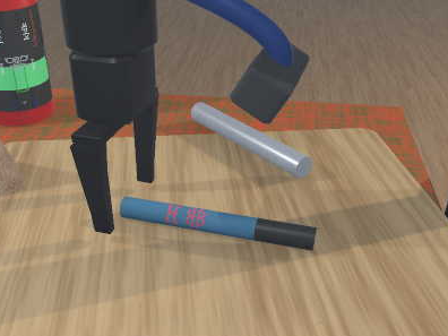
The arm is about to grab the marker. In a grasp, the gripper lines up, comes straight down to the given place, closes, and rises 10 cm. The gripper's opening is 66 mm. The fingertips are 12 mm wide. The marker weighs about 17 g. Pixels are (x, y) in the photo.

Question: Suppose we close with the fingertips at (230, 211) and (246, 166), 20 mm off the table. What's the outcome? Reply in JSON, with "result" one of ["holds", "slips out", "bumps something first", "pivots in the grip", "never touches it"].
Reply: {"result": "never touches it"}
